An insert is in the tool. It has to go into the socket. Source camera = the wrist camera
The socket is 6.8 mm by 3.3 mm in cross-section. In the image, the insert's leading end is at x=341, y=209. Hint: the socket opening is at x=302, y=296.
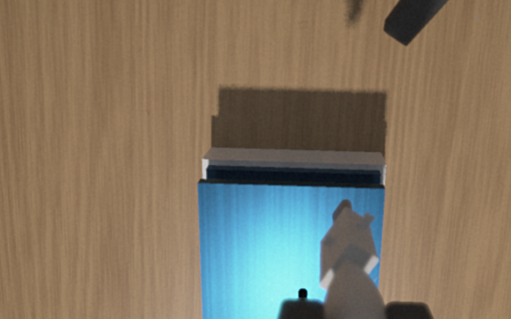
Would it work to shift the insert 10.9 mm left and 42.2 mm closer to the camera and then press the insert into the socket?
Not yet. That move goes the wrong way. Roll the insert 31° counterclockwise, as seen from its rear end. Shift the insert 10.9 mm left and 42.2 mm farther from the camera. Then push it straight in.
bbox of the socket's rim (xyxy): [297, 287, 308, 305]
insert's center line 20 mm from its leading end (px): x=346, y=251
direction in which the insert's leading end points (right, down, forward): [0.01, -0.26, 0.96]
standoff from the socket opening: 23.1 mm
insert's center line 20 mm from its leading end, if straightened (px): x=345, y=251
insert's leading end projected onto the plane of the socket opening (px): x=338, y=174
